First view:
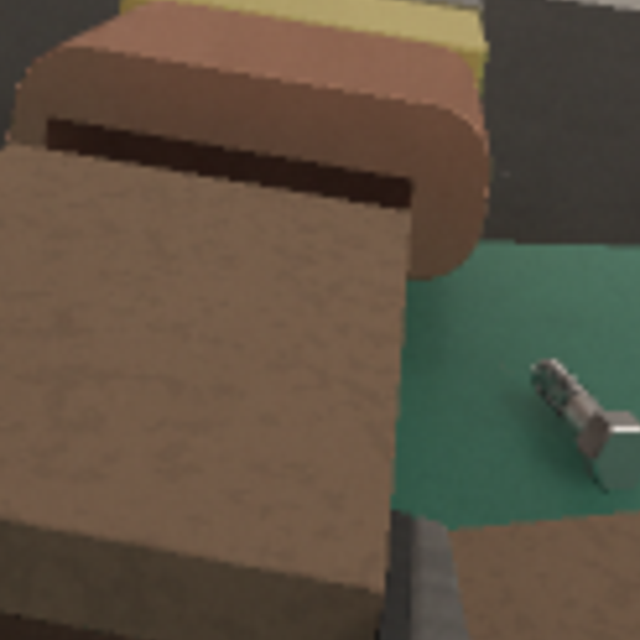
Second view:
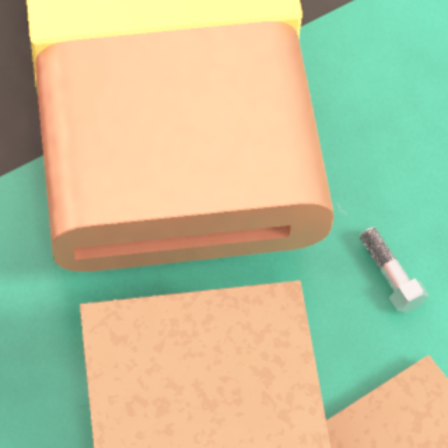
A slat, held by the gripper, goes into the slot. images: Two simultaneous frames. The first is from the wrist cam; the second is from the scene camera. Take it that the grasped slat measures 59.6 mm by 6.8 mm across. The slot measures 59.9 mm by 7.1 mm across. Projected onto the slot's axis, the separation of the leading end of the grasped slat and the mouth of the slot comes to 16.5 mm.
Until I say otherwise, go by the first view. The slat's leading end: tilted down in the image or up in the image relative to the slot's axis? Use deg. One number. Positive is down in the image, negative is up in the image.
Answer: -1
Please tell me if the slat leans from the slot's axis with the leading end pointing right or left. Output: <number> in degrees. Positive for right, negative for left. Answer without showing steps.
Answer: 0
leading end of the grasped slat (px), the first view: [205, 200]
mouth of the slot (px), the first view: [226, 170]
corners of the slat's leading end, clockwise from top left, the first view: [10, 142], [411, 211], [404, 258], [3, 189]
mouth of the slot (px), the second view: [182, 242]
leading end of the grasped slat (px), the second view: [190, 297]
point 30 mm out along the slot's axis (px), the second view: [197, 343]
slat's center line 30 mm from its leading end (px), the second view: [205, 403]
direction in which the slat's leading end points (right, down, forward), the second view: [-0.12, -0.83, 0.55]
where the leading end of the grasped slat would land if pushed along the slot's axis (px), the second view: [182, 242]
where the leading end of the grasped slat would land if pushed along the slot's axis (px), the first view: [226, 170]
